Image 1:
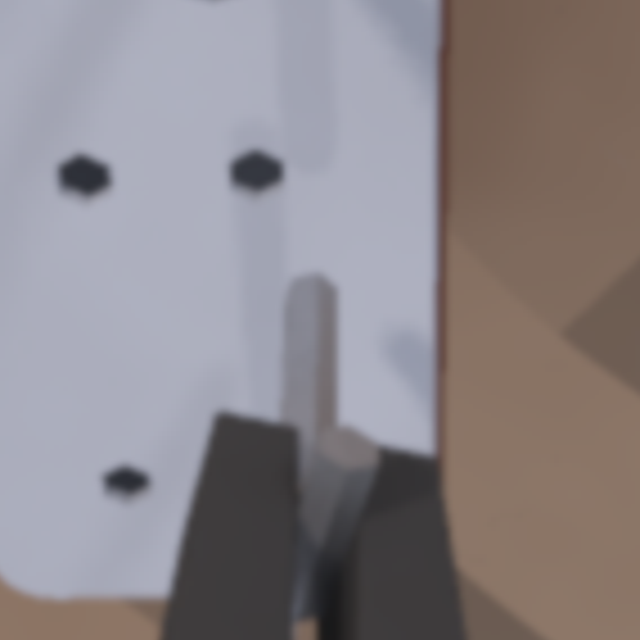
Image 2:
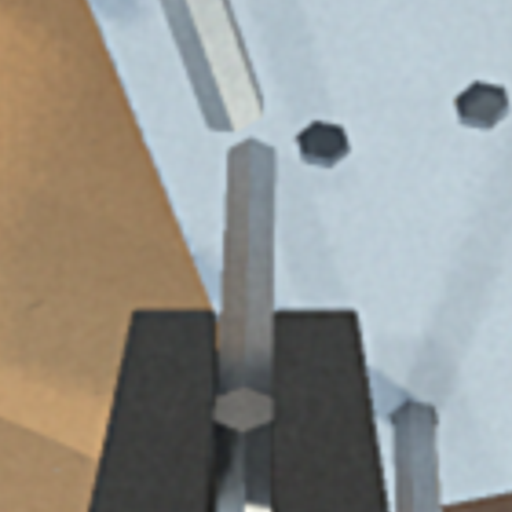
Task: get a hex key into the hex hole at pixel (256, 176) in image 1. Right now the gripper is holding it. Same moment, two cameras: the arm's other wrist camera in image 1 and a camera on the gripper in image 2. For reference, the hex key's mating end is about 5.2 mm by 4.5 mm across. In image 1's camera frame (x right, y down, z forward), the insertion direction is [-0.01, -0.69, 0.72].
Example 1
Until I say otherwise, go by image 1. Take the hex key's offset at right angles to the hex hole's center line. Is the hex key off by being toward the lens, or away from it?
Away from the lens, 6 mm.
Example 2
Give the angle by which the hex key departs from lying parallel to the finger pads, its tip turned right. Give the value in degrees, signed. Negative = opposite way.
0.0
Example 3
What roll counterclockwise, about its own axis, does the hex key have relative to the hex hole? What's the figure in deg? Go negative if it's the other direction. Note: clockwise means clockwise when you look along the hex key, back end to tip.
-16.4
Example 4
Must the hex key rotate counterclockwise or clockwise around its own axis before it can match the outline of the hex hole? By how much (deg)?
16.4° counterclockwise
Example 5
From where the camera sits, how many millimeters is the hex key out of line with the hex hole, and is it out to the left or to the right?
6 mm, to the right
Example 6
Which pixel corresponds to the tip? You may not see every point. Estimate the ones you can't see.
[312, 292]
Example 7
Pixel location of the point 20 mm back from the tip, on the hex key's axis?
[308, 427]
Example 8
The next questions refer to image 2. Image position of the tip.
[251, 157]
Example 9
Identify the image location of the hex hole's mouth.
[322, 144]
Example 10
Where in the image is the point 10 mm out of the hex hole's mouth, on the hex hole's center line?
[322, 201]
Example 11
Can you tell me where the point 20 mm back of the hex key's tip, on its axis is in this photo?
[248, 288]
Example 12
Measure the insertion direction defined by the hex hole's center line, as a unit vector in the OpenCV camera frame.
[0.01, -0.67, 0.74]
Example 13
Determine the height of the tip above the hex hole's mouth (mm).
10
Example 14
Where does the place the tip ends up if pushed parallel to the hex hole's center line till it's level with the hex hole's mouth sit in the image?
[255, 102]
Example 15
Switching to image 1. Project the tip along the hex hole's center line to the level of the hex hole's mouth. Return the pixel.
[312, 233]
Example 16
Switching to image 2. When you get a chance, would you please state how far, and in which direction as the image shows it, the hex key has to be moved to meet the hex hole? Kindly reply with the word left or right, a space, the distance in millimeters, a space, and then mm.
right 7 mm
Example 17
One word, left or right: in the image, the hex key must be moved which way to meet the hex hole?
right
